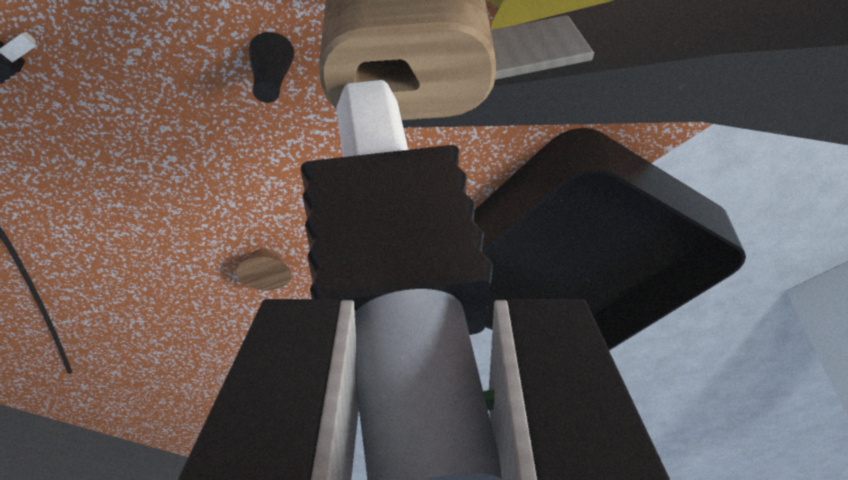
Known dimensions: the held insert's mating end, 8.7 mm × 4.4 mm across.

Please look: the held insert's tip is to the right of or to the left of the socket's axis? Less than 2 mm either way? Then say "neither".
left

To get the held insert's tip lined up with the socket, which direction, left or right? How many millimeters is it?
2.6 mm right

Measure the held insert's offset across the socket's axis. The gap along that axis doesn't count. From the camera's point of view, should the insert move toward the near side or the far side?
Toward the near side.

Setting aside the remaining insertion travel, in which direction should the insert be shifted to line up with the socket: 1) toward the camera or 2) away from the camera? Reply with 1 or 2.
1

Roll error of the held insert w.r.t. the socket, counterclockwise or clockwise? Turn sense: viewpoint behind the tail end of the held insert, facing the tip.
clockwise

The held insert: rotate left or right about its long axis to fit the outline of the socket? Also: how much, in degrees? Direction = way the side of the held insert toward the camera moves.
3° left

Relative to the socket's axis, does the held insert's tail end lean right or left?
right

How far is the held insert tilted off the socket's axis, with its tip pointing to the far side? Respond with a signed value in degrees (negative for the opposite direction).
0

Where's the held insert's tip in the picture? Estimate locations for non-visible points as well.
(365, 93)

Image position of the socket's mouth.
(384, 76)

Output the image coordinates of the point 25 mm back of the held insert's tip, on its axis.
(389, 225)

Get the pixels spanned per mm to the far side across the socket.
5.9

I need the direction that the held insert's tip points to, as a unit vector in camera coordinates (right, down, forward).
[-0.17, -0.76, 0.63]

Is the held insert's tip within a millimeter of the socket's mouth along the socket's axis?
yes

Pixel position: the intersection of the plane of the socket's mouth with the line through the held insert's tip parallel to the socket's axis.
(365, 90)
